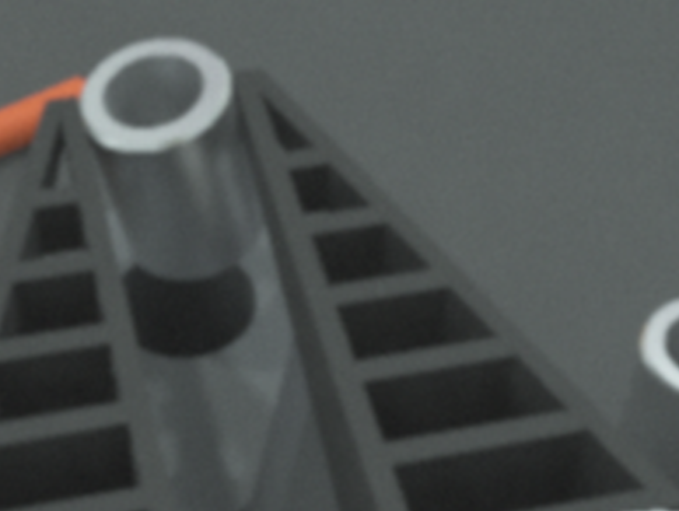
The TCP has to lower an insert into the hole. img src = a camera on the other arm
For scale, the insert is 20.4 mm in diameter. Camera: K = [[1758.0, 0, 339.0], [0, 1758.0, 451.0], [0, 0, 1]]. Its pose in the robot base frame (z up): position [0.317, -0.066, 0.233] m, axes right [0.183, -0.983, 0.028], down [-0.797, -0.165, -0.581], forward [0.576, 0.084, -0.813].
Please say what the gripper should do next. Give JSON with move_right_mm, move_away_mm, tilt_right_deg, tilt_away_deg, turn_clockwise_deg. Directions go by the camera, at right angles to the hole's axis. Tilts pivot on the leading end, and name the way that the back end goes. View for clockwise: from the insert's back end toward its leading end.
{"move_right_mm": -2.2, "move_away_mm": -4.8, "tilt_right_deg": 10, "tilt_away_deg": 1, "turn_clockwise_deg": 0}
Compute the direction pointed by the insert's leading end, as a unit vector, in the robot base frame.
[0.06, -0.16, -0.99]
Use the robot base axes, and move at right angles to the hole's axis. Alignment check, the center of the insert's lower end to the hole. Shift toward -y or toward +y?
+y
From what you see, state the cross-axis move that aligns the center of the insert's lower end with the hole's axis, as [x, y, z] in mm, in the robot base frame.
[-5.2, 0.8, 0.0]
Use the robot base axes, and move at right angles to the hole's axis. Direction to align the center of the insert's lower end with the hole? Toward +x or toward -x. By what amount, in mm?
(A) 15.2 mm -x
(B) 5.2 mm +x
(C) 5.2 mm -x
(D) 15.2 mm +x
C
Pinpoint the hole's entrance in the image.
[184, 301]
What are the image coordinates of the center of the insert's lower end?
[195, 224]
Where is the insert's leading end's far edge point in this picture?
[191, 173]
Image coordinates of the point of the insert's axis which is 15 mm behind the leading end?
[172, 152]
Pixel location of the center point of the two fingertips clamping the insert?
[155, 94]
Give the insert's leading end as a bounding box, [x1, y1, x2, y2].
[126, 172, 264, 279]
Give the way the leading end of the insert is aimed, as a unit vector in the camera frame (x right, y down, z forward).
[0.14, 0.55, 0.82]
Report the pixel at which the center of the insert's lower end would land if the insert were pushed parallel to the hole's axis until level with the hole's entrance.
[198, 276]
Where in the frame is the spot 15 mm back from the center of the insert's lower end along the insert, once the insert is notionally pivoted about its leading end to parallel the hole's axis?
[190, 149]
